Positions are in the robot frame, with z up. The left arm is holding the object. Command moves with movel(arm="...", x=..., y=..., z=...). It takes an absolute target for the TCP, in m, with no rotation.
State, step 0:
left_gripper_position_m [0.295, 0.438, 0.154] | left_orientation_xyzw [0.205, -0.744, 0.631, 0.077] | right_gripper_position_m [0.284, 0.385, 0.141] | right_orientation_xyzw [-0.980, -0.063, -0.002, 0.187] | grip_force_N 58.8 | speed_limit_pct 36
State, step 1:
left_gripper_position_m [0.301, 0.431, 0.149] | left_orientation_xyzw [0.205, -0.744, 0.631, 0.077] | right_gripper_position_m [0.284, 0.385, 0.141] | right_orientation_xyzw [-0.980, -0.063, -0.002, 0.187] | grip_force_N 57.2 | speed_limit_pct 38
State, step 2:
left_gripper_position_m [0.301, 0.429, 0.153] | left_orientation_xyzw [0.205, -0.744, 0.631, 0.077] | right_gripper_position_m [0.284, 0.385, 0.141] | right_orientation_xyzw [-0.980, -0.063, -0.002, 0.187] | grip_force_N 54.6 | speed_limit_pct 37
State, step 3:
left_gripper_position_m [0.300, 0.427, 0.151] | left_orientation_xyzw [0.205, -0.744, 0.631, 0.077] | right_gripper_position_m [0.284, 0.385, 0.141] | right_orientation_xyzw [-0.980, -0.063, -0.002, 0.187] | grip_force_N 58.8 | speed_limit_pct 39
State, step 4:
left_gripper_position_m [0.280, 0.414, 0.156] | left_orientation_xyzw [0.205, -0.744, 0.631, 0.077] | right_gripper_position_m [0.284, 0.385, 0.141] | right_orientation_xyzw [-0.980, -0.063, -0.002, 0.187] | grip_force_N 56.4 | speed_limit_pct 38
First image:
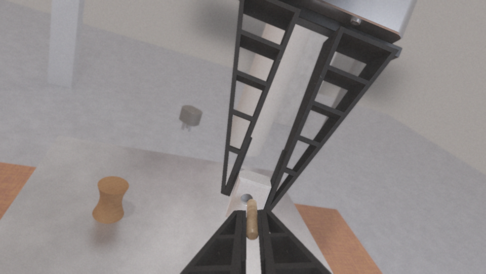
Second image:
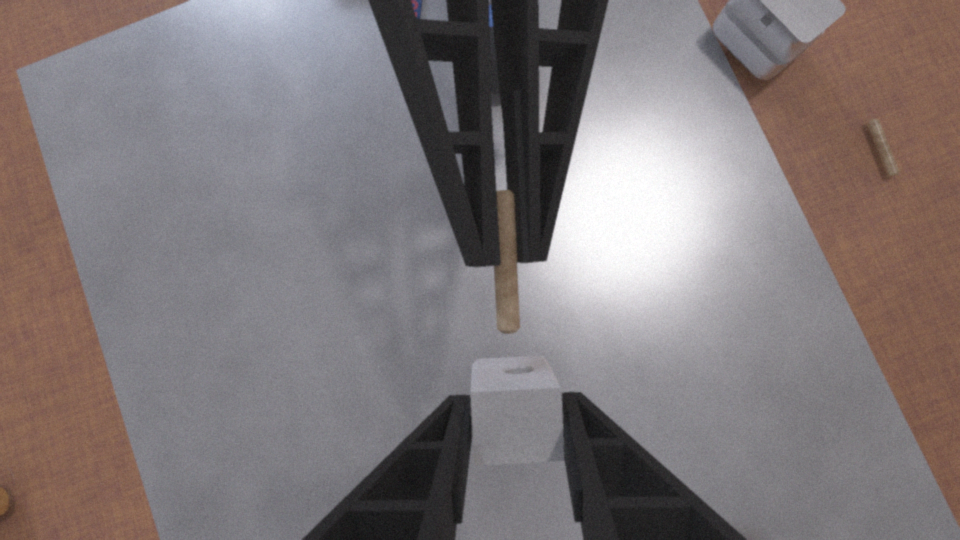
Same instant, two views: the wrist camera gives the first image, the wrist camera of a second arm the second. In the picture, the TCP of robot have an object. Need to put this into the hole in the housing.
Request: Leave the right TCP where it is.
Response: movel(arm="right", x=0.284, y=0.385, z=0.141)
